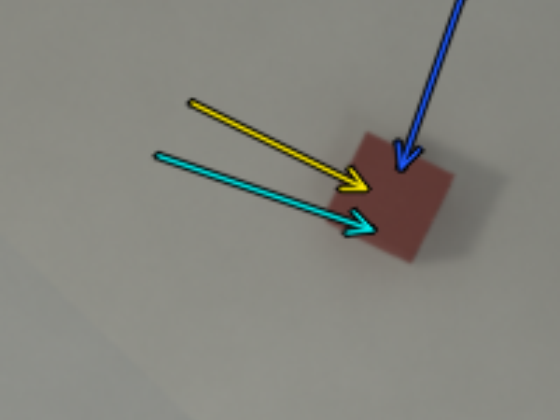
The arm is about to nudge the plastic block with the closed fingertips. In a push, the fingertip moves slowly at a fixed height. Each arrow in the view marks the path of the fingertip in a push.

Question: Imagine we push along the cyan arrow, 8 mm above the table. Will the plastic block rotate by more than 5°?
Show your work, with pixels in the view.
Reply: The push goes from [157, 155] to [371, 229].
In the view, it goes mostly right.
The center of mass is at [389, 199].
The push's line passes below the center of mass.
Pushing right, below the center of mass, turns it counterclockwise.
Answer: Yes.
